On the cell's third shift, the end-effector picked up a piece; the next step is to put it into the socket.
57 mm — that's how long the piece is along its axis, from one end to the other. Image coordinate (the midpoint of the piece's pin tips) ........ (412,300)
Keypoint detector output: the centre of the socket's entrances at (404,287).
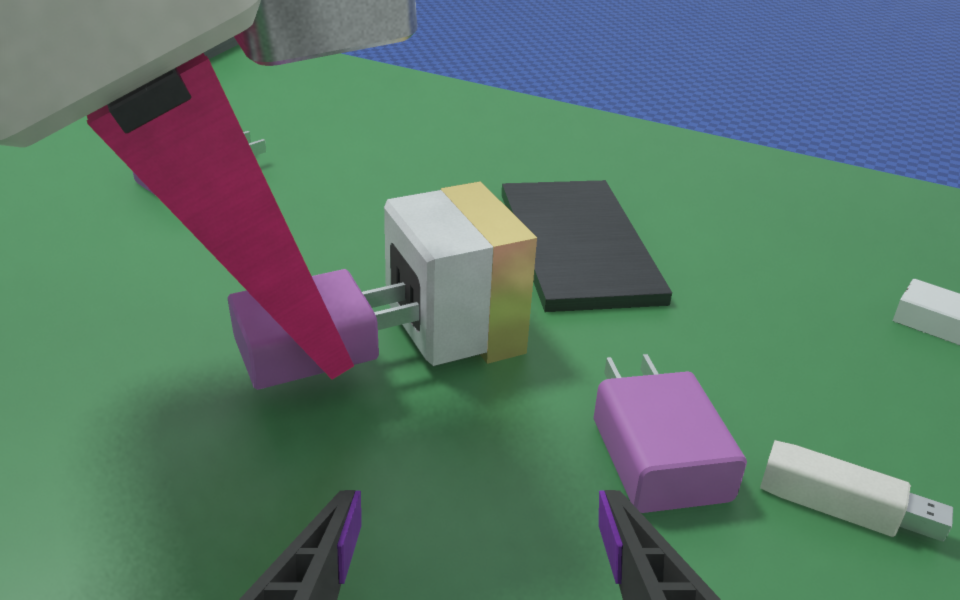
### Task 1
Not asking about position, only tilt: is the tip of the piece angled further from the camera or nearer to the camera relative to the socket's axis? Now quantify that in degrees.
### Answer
nearer, 1 deg

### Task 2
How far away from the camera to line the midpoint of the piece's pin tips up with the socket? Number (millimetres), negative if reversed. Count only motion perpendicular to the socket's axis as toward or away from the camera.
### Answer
5

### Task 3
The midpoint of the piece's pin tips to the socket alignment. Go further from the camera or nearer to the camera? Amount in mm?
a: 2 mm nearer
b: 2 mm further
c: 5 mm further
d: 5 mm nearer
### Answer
c

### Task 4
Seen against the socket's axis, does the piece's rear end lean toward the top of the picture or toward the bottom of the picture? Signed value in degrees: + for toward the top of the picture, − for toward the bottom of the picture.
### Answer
-1

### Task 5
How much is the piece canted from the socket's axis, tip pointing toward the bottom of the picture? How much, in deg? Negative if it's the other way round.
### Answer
-1

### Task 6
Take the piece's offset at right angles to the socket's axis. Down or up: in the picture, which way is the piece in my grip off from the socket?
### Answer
down
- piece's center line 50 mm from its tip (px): (263,336)
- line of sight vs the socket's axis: 73 deg
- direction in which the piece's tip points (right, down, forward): [0.91, -0.22, 0.36]

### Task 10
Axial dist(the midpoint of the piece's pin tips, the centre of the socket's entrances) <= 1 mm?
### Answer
yes
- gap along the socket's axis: 0 mm
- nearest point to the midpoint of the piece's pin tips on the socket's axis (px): (404,287)
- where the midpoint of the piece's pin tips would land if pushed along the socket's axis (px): (412,300)
